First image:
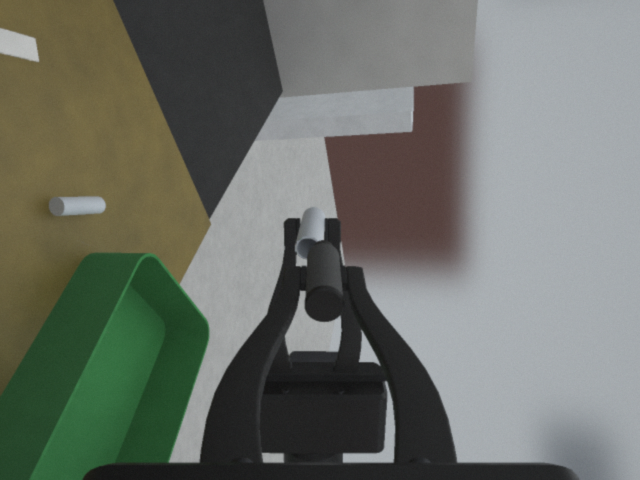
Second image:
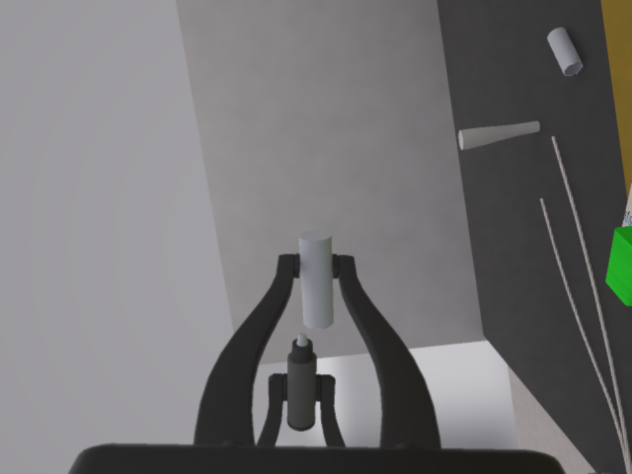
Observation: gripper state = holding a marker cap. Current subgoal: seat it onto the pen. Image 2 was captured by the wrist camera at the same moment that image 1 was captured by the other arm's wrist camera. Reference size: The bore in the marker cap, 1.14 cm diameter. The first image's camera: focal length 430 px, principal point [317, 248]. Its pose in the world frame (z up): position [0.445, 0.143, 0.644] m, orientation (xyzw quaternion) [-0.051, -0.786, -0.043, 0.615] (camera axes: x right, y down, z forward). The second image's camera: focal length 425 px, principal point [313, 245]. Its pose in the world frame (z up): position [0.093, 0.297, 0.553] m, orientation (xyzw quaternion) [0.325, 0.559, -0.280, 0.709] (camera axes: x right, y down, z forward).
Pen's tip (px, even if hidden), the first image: [322, 244]
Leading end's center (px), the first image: [308, 248]
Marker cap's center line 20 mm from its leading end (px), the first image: [311, 232]
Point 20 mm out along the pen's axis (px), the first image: [322, 228]
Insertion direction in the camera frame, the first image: [0.00, 0.44, -0.90]
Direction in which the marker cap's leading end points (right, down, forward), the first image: [-0.06, 0.44, -0.90]
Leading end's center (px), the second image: [318, 321]
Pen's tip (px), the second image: [302, 333]
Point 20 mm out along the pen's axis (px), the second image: [303, 296]
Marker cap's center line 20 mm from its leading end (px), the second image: [317, 281]
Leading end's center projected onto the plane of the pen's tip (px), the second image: [318, 343]
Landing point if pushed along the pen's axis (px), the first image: [307, 258]
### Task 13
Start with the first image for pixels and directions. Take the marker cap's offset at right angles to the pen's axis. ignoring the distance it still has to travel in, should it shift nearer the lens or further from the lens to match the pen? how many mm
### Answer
nearer the lens, 7.4 mm
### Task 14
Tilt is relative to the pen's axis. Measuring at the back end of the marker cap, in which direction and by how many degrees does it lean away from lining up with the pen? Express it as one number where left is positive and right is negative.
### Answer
-4°
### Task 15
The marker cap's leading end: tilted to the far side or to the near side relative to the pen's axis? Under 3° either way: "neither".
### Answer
neither
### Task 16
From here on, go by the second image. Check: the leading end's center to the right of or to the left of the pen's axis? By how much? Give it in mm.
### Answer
7.3 mm right
